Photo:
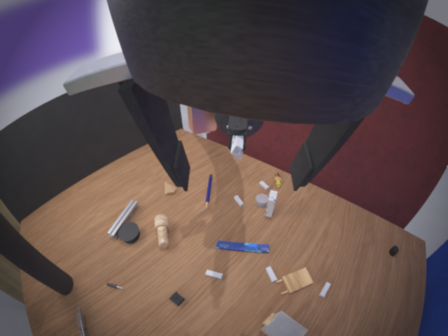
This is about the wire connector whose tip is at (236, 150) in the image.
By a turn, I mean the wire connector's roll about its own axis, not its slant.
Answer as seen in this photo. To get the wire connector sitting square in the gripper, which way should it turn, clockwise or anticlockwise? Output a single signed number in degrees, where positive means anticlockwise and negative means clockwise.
+29
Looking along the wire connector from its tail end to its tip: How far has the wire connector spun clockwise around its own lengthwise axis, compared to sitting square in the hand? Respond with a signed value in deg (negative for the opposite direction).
-29
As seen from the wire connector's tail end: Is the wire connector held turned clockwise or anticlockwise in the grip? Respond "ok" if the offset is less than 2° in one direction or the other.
Anticlockwise
